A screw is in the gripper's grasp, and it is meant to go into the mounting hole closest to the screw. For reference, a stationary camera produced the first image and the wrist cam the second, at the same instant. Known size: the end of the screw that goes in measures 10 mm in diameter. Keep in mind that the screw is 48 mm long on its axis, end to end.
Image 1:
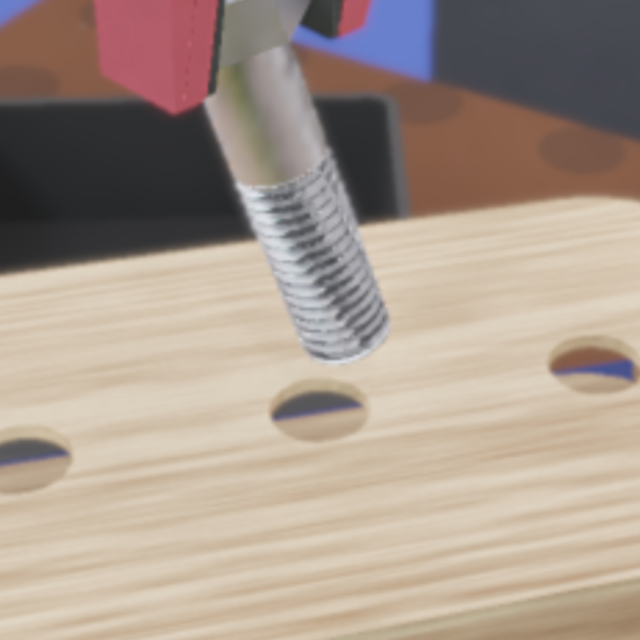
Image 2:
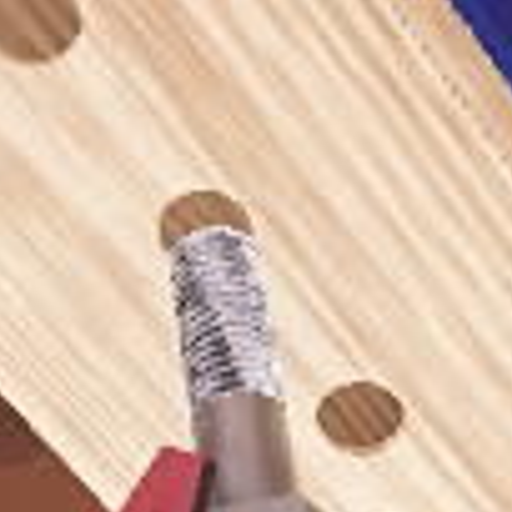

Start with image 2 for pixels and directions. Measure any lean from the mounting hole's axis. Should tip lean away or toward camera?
away

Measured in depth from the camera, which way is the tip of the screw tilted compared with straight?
Toward the camera

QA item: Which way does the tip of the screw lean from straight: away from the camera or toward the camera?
The tip leans 13° toward the camera.

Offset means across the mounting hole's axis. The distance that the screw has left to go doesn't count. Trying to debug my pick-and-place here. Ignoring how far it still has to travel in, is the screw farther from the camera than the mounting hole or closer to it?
Closer

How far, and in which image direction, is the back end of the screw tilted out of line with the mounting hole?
10° to the right

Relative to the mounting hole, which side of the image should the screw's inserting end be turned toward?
Right

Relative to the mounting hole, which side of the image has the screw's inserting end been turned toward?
Left

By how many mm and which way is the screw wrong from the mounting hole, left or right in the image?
1.3 mm right
